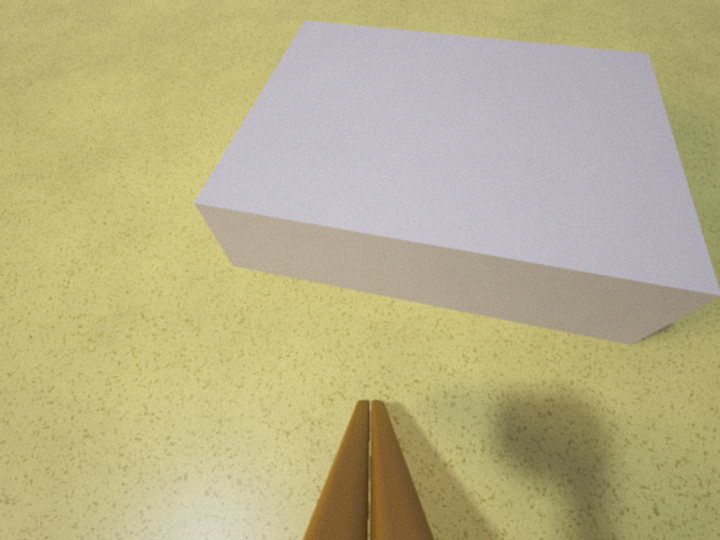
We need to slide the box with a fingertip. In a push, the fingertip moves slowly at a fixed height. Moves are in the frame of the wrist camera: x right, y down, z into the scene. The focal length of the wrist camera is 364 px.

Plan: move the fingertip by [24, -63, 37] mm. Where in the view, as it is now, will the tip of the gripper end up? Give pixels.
[424, 229]

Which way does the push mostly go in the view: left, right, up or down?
up

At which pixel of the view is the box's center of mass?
[443, 158]

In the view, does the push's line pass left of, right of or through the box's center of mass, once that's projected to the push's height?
Through it

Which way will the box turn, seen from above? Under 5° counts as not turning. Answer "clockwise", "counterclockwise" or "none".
none

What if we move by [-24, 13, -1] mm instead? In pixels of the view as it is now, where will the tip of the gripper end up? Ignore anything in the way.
[296, 448]

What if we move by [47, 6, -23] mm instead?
[549, 462]

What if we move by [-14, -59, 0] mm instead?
[327, 231]

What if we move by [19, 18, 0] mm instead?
[426, 461]
